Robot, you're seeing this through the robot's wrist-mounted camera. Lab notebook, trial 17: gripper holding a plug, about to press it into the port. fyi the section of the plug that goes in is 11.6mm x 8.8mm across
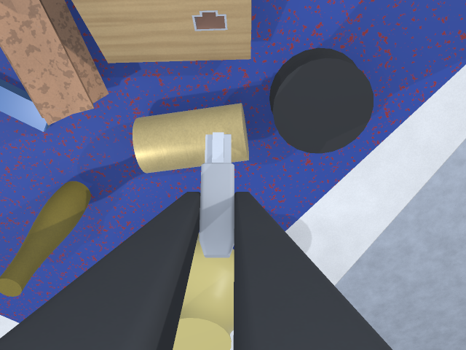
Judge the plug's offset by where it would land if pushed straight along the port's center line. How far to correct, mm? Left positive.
4.7 mm
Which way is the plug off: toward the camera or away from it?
Away from the camera, 31.5 mm.
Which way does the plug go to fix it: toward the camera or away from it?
Toward the camera, 31.5 mm.
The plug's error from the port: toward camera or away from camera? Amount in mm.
Away from camera, 31.5 mm.
